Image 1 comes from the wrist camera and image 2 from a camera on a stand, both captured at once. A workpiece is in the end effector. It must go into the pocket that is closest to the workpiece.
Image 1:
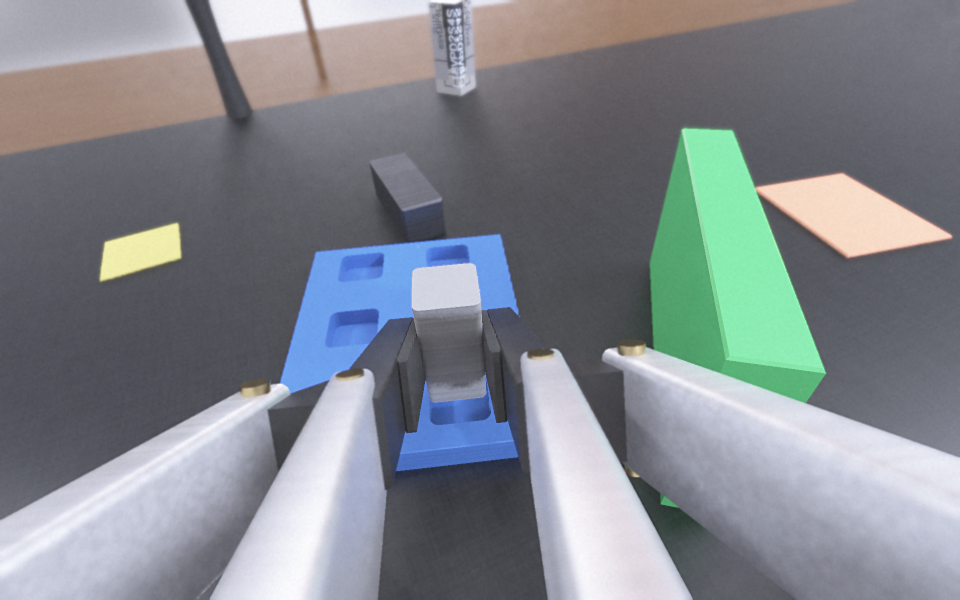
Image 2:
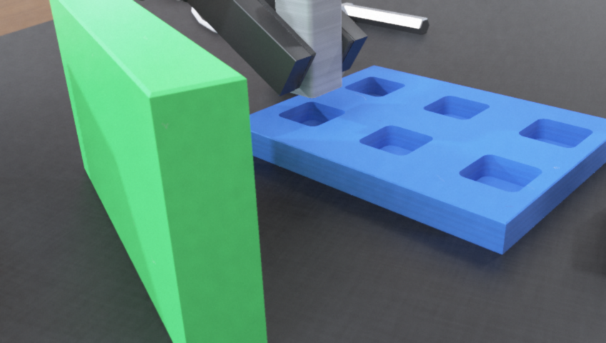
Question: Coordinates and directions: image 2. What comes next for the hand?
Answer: It's lined up and straight, so push it straight in.
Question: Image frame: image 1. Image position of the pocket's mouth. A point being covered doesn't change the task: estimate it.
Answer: [458, 397]
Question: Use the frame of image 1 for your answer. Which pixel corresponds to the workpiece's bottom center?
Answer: [456, 377]
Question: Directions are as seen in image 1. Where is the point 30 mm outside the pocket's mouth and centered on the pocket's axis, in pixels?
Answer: [450, 327]
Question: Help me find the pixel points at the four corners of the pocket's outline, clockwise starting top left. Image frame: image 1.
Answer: [428, 377], [485, 371], [491, 419], [429, 426]
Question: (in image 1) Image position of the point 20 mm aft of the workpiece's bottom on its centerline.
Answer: [450, 329]
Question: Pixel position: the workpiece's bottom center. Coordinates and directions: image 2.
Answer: [311, 87]
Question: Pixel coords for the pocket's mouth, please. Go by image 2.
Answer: [312, 113]
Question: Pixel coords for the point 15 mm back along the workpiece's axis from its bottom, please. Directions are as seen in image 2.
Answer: [309, 44]
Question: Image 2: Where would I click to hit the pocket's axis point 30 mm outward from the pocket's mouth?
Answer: [309, 28]
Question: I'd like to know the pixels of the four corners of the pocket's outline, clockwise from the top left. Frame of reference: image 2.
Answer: [275, 115], [310, 100], [348, 111], [313, 127]
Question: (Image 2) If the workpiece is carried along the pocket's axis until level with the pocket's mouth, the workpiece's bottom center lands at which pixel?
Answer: [311, 113]
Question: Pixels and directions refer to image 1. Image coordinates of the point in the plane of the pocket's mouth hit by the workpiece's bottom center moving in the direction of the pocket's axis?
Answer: [459, 397]
